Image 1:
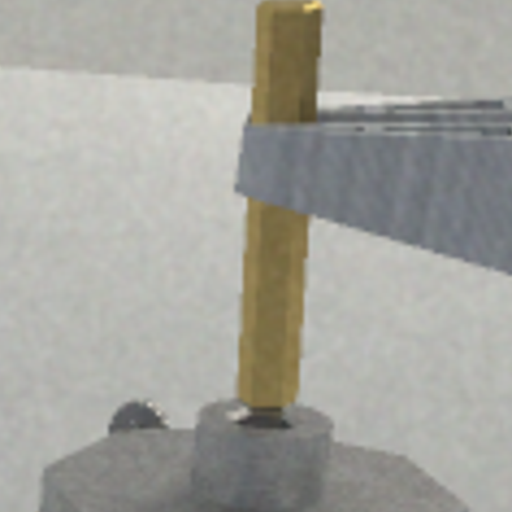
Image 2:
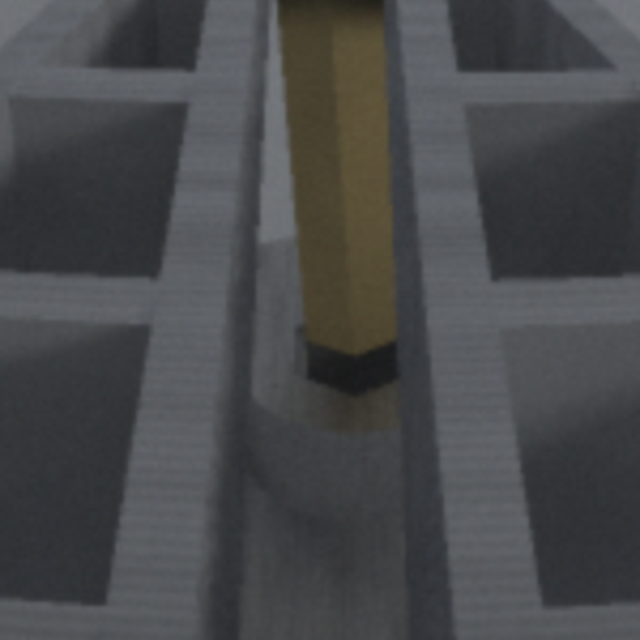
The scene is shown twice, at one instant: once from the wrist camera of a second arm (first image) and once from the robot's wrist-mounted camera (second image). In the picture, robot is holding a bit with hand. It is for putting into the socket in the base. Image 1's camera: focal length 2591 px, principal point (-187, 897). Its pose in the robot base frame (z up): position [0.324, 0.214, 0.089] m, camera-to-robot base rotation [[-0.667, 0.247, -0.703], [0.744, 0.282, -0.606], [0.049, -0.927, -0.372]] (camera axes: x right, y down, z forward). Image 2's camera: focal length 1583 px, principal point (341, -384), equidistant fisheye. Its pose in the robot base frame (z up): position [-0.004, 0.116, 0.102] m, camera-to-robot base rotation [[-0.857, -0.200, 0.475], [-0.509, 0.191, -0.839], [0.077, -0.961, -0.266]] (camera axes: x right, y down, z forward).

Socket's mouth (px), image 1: (265, 418)
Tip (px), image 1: (266, 401)
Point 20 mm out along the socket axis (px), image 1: (282, 262)
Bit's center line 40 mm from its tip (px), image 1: (285, 80)
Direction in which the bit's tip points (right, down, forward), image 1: [0.03, 0.87, 0.48]
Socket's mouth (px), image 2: (355, 349)
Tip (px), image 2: (354, 326)
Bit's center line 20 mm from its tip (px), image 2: (337, 89)
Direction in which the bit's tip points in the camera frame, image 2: [0.06, 0.97, 0.22]
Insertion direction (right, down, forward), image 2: [0.02, 0.96, 0.27]
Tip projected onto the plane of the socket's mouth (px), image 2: (355, 349)
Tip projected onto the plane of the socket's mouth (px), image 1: (264, 418)
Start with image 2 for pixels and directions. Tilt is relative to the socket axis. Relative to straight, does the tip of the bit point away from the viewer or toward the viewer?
toward
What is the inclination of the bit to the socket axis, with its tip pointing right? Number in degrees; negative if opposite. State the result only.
2
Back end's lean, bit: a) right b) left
b
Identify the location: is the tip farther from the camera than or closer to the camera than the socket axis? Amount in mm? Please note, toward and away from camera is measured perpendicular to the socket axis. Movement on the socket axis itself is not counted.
0.0 mm
